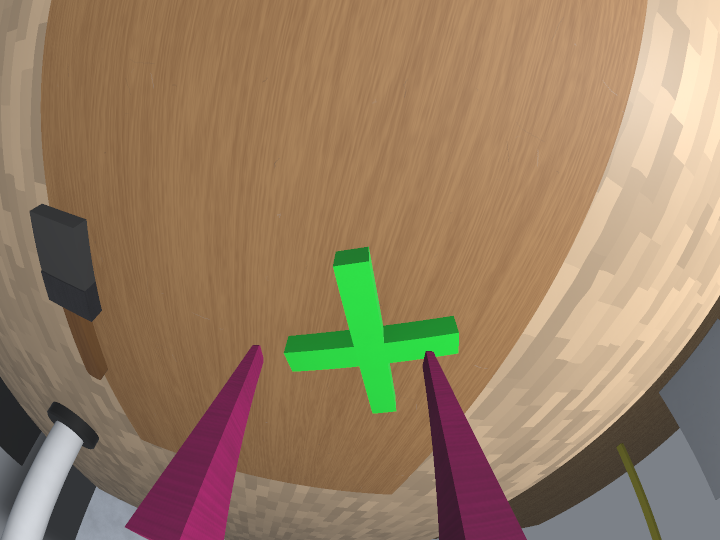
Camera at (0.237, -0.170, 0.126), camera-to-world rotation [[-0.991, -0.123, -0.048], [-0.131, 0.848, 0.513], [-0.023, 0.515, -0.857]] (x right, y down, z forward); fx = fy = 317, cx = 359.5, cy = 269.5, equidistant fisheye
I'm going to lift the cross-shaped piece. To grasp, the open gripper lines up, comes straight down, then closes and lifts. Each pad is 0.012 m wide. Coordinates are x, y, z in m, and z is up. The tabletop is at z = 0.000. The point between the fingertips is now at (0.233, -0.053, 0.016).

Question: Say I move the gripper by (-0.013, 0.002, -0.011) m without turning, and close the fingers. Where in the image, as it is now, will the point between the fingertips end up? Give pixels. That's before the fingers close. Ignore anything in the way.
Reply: (366, 346)

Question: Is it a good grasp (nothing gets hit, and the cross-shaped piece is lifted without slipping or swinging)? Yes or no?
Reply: No
